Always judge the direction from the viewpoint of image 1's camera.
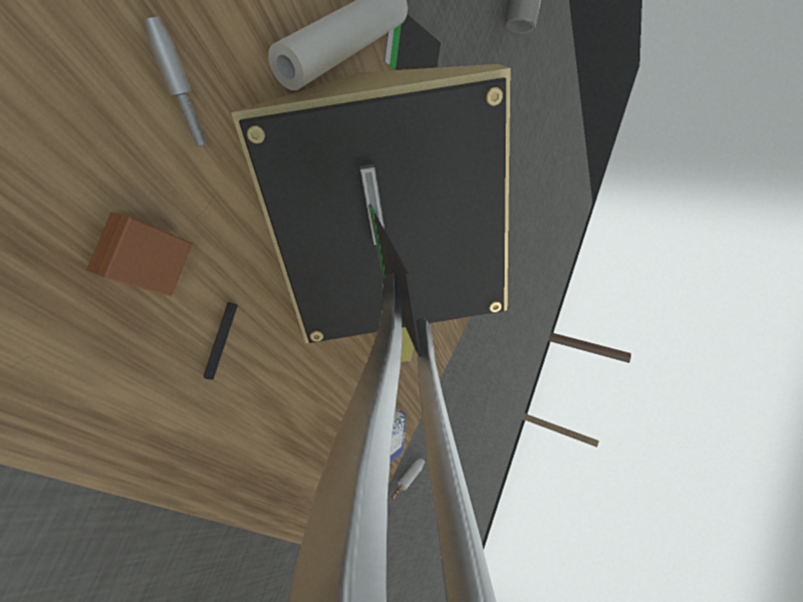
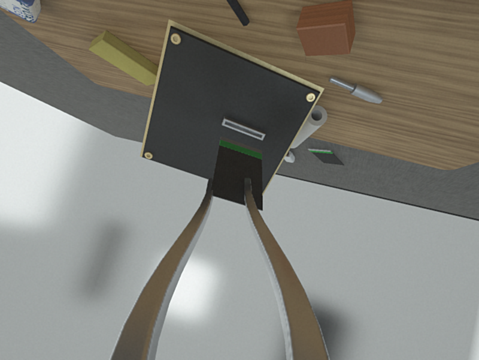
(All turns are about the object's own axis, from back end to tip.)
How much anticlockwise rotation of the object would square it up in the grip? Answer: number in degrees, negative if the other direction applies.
+20
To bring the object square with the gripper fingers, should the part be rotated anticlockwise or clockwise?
anticlockwise
